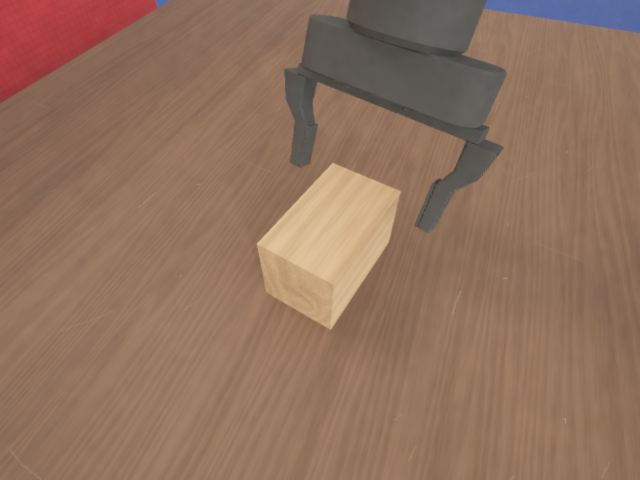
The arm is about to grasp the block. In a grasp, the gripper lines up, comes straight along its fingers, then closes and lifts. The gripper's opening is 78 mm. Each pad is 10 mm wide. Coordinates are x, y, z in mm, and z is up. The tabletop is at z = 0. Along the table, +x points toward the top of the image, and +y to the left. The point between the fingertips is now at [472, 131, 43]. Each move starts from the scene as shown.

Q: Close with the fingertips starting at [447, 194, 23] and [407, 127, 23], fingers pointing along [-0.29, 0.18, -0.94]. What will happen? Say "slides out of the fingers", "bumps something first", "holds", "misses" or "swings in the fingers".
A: holds

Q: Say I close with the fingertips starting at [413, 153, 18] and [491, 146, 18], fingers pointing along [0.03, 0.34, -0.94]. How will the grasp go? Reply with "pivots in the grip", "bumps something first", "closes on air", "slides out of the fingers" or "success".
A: bumps something first

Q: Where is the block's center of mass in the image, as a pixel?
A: [331, 243]

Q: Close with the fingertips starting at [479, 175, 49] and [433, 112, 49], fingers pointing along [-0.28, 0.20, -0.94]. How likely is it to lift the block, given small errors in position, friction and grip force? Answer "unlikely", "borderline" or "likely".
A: borderline

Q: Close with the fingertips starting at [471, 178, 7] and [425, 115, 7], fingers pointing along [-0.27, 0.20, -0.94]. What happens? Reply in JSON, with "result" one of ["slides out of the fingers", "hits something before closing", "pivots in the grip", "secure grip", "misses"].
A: {"result": "secure grip"}

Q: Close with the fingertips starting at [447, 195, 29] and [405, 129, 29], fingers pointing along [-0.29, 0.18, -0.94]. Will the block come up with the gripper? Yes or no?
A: Yes

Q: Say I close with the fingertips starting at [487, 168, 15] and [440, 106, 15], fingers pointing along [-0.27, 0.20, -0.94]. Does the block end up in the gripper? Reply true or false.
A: true

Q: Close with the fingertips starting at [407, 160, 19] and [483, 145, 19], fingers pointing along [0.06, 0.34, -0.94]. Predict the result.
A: A finger hits the block on the way in.

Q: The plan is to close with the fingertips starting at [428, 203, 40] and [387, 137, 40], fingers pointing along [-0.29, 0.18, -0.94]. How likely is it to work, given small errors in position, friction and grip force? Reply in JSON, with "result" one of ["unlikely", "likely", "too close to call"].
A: {"result": "unlikely"}

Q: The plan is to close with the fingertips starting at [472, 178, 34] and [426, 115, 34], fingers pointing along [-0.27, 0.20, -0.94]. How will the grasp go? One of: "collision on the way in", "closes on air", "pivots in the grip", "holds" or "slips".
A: holds
